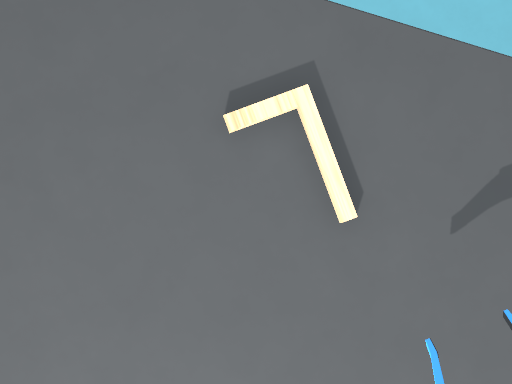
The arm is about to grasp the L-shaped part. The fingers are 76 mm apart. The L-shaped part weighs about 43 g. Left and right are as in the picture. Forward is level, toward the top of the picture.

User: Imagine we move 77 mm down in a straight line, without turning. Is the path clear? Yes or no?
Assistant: No
